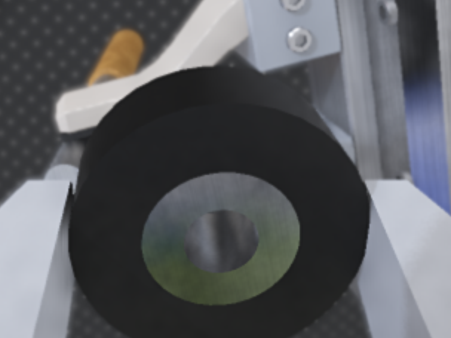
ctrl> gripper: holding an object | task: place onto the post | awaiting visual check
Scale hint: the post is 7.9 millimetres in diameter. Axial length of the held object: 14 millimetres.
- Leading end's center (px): (208, 186)
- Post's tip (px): (65, 184)
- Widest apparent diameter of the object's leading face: 261 px
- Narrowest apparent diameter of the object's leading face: 223 px
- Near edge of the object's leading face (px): (242, 66)
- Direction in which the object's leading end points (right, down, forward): [-0.07, -0.37, 0.92]
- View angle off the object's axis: 32 degrees
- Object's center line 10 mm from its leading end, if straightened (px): (209, 222)
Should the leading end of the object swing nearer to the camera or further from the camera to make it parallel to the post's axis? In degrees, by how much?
Further, 1 degree
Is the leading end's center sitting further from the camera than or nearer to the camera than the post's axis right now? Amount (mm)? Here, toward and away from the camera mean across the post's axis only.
Nearer, 13 mm
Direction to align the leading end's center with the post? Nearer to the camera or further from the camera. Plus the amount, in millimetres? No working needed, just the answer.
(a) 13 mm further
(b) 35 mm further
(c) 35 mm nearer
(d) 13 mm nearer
a
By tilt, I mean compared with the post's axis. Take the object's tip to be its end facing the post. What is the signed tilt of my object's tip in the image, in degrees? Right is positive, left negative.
-6°
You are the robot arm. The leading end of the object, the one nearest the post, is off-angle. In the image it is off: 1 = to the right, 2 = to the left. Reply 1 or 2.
2
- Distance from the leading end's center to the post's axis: 26 mm
